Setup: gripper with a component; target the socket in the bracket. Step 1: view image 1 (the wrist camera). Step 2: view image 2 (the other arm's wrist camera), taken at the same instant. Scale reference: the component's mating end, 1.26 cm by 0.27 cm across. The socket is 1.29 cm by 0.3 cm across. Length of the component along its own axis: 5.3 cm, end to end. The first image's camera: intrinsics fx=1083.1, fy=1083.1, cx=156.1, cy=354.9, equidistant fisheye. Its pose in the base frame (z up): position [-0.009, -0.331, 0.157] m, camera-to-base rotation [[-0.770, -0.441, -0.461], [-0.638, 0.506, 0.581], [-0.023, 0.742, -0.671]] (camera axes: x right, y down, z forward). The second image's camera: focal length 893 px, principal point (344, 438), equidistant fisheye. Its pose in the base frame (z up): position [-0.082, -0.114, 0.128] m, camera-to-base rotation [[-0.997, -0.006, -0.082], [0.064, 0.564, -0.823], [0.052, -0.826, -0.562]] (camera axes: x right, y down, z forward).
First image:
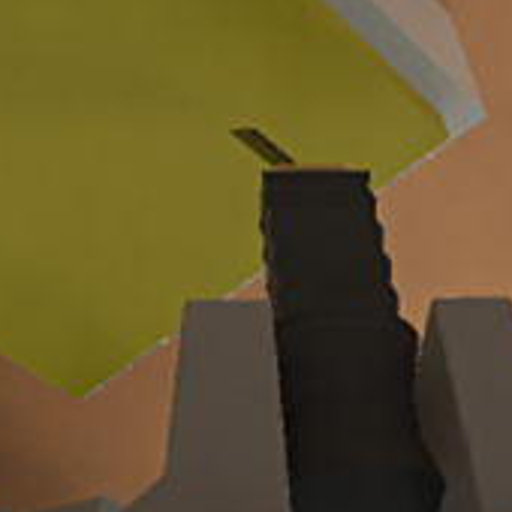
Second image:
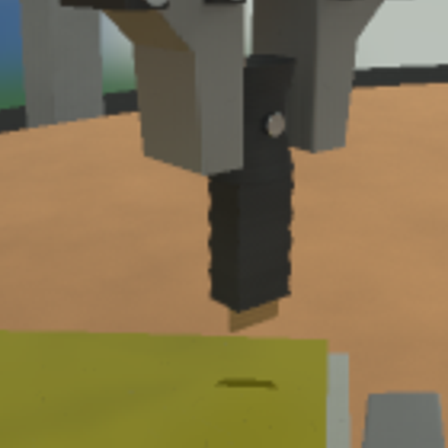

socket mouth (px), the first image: (268, 151)
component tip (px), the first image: (309, 172)
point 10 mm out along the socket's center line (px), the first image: (272, 197)
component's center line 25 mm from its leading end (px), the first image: (331, 305)
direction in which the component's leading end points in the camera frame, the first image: [0.00, -0.73, 0.69]
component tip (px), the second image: (250, 323)
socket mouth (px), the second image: (246, 383)
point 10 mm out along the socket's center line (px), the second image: (246, 339)
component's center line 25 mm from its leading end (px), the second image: (250, 204)
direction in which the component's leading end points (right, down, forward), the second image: [-0.05, 0.84, 0.54]
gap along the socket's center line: 10.3 mm
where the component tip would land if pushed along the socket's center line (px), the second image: (250, 367)
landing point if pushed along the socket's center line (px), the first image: (303, 126)

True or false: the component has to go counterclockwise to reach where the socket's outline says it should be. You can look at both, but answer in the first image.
False.

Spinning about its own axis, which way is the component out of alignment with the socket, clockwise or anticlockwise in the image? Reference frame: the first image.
It's out anticlockwise.

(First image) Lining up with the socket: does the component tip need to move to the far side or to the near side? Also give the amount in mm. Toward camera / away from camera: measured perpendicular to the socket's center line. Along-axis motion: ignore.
3.8 mm to the far side

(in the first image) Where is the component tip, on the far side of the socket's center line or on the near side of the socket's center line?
near side

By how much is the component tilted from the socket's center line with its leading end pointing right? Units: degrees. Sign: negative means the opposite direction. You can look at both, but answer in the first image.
-1

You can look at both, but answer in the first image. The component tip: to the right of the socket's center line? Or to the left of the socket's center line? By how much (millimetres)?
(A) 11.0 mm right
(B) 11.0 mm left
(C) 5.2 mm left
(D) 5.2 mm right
D

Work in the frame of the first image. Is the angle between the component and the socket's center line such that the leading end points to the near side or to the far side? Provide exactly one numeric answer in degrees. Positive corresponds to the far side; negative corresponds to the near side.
1
